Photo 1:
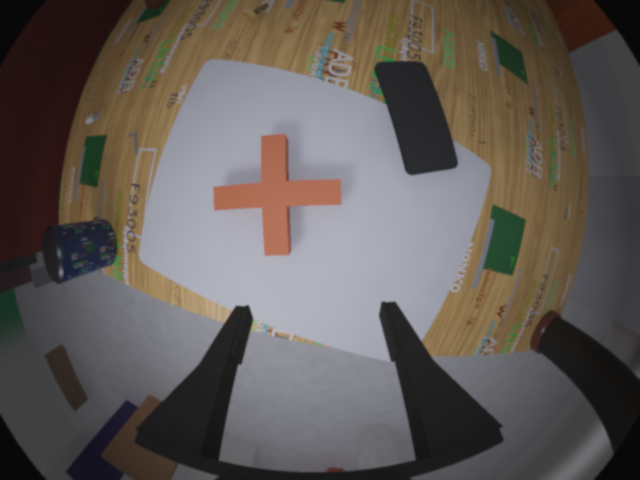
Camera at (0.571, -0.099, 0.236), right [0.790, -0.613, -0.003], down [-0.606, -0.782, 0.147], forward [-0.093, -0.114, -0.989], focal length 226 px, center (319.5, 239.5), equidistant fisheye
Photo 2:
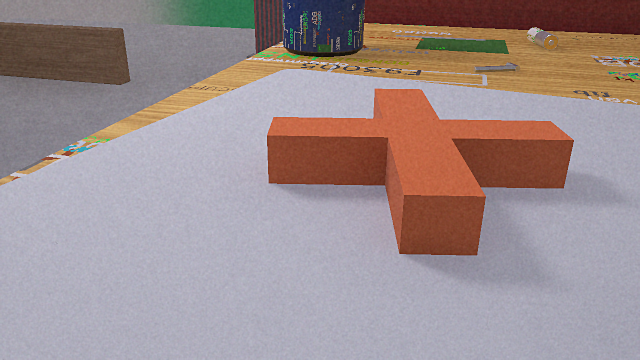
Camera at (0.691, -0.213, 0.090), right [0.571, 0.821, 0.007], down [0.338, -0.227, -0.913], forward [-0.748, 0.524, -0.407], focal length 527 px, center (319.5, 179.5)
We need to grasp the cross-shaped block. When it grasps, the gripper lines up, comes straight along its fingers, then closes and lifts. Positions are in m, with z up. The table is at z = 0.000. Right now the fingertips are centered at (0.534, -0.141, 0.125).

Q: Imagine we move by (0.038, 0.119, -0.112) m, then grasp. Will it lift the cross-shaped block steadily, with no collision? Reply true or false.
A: true

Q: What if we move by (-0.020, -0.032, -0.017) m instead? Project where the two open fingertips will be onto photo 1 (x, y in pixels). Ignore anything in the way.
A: (270, 348) and (374, 345)

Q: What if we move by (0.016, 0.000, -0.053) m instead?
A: (286, 269) and (379, 266)

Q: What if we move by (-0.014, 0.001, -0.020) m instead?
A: (244, 307) and (353, 305)

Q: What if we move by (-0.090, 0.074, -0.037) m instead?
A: (144, 275) and (209, 278)
